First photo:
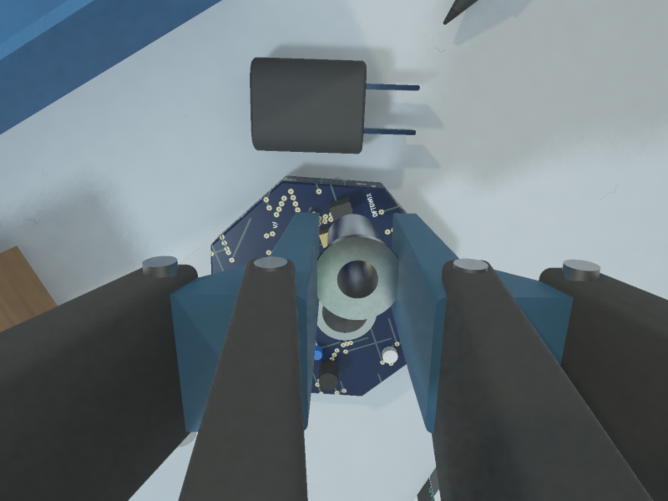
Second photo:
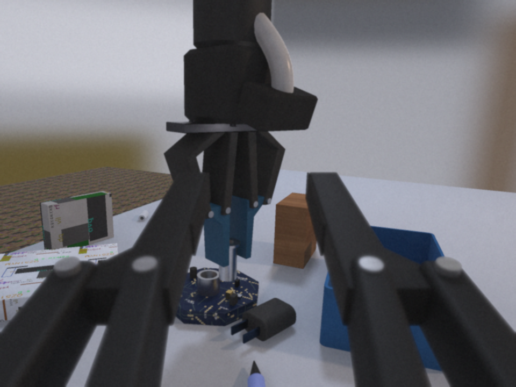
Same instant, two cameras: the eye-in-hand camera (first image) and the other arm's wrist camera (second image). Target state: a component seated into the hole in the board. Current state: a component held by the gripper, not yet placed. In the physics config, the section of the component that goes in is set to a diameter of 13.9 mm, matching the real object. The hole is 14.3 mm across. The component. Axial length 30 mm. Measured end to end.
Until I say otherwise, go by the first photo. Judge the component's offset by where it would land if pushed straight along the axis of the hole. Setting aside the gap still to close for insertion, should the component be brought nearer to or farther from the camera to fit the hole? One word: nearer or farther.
farther
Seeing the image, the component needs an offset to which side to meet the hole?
The left
